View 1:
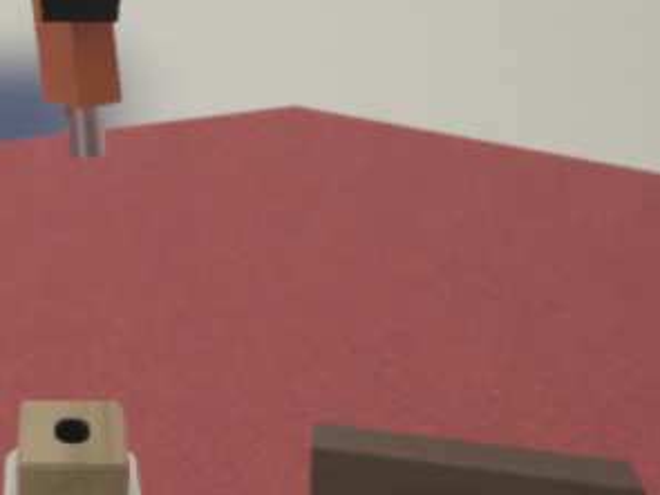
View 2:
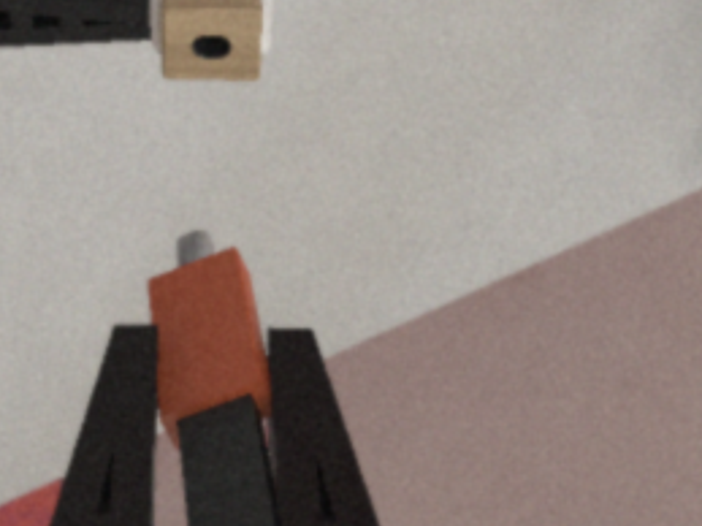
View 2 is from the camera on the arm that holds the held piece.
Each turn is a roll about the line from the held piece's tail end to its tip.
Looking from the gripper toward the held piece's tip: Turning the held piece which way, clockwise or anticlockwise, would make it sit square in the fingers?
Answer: clockwise
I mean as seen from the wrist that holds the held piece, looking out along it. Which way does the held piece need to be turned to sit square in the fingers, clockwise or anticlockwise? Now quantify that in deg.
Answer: 23° clockwise
